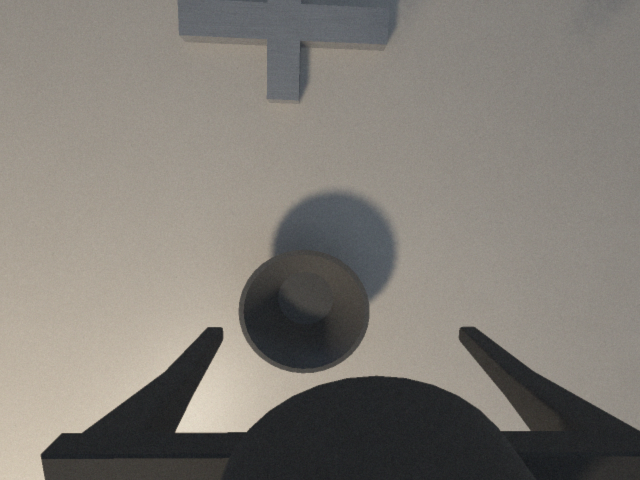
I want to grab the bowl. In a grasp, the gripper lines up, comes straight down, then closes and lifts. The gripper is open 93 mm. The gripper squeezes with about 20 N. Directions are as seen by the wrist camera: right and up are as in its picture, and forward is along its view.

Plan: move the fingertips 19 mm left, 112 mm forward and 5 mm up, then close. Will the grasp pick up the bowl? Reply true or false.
true
